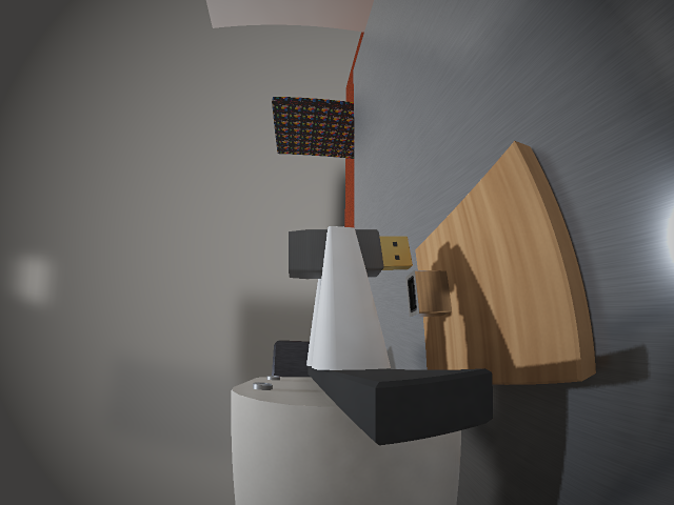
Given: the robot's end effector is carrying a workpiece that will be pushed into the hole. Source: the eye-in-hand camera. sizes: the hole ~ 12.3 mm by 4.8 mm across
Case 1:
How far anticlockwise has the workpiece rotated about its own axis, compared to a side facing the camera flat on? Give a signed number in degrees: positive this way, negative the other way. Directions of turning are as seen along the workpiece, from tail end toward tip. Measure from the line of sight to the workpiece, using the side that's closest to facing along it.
22.6
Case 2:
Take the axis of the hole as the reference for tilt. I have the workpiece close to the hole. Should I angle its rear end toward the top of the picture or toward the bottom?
Top
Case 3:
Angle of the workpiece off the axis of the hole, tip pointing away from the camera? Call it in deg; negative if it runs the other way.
0.0
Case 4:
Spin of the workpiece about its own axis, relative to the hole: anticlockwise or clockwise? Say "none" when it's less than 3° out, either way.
none
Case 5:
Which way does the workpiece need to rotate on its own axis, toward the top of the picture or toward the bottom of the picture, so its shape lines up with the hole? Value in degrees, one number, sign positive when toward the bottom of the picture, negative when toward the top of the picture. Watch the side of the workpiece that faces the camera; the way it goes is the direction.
0.0
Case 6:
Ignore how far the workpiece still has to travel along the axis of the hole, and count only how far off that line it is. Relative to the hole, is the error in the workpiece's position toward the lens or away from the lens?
Toward the lens
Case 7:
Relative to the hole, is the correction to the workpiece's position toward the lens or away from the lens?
Away from the lens
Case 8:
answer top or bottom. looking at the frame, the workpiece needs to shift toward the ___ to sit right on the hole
bottom
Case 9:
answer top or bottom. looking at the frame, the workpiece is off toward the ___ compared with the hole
top
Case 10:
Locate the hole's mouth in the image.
(412, 294)
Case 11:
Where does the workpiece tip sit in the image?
(408, 252)
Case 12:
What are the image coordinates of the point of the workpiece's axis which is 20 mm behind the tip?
(356, 253)
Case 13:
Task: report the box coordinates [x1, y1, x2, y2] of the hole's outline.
[408, 277, 416, 310]
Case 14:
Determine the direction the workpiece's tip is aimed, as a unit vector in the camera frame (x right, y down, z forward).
[0.99, -0.02, 0.14]
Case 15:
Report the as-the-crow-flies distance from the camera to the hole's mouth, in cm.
10.6 cm
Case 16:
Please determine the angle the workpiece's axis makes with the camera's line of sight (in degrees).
66.6°
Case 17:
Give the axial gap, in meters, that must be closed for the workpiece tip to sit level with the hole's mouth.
0.0032 m
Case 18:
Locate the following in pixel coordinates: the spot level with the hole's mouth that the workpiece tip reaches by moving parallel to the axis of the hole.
(415, 253)
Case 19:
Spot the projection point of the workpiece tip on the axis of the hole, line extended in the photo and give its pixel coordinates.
(404, 294)
